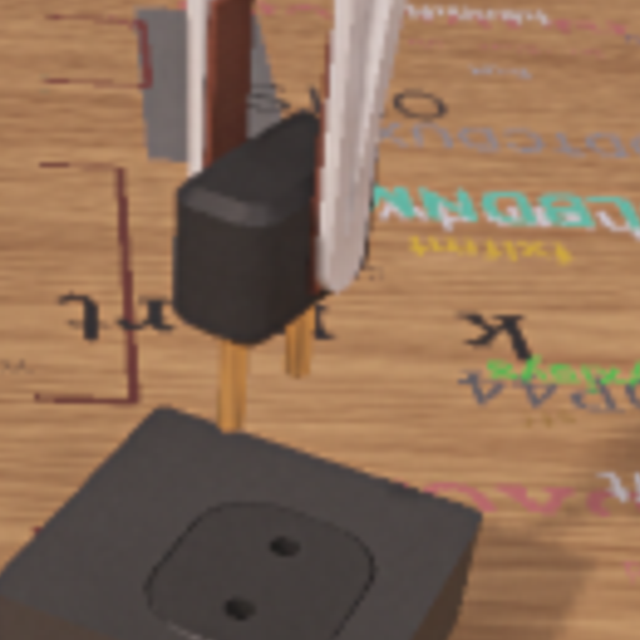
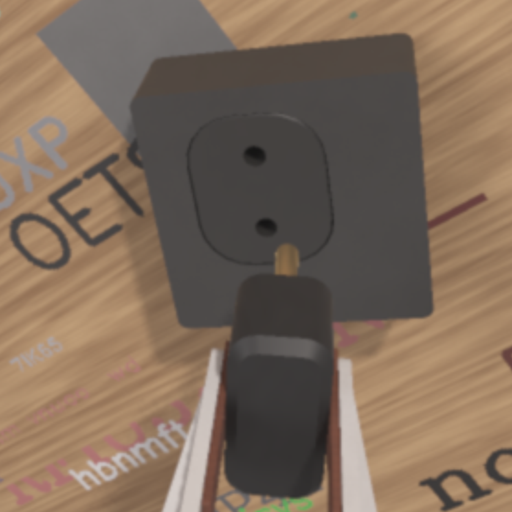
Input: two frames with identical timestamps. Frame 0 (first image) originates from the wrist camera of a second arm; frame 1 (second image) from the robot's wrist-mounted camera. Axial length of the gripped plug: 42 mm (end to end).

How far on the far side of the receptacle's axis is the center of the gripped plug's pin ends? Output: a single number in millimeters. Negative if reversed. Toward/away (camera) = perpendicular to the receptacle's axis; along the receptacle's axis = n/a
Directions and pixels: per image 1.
9.9
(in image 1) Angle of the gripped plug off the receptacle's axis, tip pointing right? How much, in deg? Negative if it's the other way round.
4
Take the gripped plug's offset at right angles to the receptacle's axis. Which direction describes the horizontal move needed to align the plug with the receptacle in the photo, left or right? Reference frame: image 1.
Right
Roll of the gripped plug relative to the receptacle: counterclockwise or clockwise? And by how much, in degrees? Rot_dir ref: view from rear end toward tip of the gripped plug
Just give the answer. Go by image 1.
clockwise, 10°
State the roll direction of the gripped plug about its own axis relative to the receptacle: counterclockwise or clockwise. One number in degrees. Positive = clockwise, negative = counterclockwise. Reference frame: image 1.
10
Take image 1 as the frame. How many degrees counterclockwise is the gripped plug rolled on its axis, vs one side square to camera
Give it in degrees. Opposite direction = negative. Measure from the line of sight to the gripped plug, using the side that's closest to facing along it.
-31
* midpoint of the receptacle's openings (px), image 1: (262, 577)
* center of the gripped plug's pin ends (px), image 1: (264, 398)
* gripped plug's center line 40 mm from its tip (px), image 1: (279, 166)
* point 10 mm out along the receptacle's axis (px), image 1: (270, 528)
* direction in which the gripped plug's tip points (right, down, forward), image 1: [0.00, 0.79, 0.62]
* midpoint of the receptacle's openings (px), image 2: (260, 192)
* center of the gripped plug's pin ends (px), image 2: (284, 291)
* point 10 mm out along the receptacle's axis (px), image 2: (256, 215)
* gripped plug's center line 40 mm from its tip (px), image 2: (276, 422)
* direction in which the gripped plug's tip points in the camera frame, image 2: [0.09, -0.43, 0.90]
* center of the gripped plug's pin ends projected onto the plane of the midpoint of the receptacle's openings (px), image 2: (294, 220)
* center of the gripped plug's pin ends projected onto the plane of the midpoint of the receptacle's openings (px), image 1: (244, 538)
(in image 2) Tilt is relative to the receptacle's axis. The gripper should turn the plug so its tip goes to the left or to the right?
So the tip goes to the right.
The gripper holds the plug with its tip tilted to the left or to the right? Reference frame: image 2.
The tip is tilted to the left.
